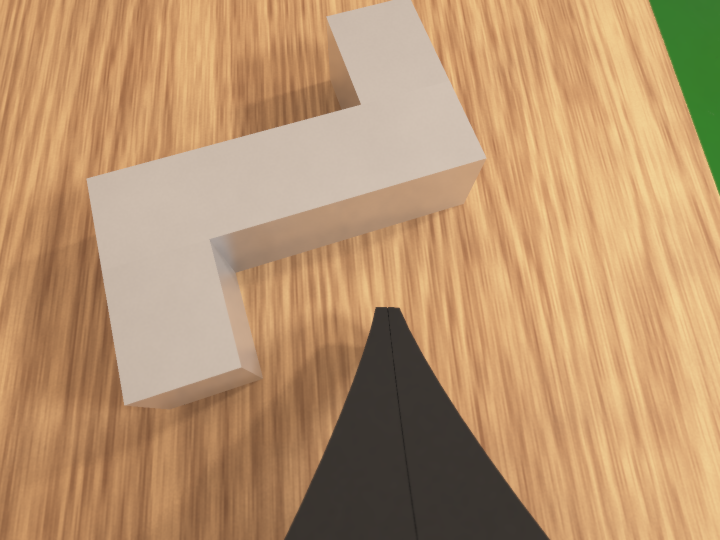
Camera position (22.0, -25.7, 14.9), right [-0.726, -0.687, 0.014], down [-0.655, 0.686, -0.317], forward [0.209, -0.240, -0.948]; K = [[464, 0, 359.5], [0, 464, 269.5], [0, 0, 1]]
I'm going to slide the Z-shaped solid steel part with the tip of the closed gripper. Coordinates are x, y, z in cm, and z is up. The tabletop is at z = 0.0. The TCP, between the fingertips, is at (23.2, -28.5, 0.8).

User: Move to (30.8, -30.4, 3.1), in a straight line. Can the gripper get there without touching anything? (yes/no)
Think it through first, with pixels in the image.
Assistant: Path of the gripper's tip: (386, 325) to (250, 96)
Height above the table: 0.8 cm to 3.1 cm
After 3.2 cm, a finger hits the Z-shaped solid steel part at (320, 214).
Answer: no
